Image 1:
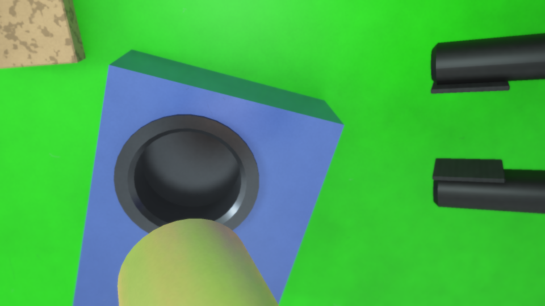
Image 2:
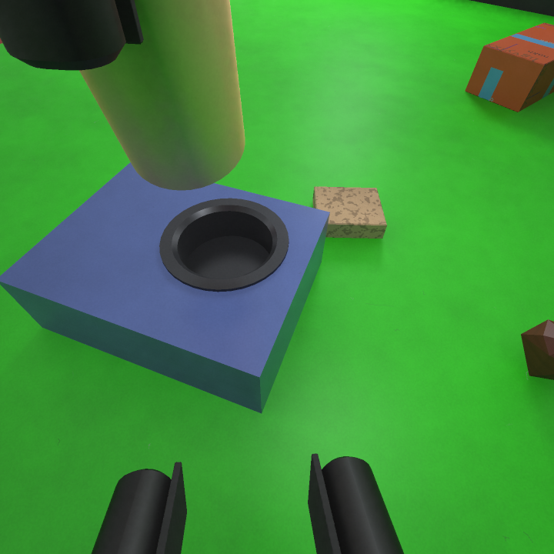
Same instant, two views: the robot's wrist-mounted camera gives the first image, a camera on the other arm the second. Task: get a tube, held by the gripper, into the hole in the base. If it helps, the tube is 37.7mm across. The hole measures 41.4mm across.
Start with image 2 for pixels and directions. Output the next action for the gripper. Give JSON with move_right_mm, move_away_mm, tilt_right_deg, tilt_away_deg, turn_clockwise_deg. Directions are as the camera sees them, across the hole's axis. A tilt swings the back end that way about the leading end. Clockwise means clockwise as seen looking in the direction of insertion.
{"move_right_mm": 7.8, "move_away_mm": 1.0, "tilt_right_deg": 4, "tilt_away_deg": 16, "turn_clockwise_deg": 0}
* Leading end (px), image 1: [186, 275]
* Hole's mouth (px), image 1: [187, 183]
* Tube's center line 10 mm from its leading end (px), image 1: [193, 298]
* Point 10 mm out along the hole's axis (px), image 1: [185, 195]
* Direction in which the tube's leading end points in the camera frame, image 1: [-0.37, -0.34, 0.86]
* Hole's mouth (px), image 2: [224, 238]
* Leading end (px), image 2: [187, 142]
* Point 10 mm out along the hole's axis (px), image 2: [222, 221]
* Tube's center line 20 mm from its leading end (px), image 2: [169, 88]
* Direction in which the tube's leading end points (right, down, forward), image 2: [0.00, 0.39, 0.92]
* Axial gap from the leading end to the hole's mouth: 46.0 mm
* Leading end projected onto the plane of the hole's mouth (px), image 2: [207, 242]
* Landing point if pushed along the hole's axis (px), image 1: [197, 199]
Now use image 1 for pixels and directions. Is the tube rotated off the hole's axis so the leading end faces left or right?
Left
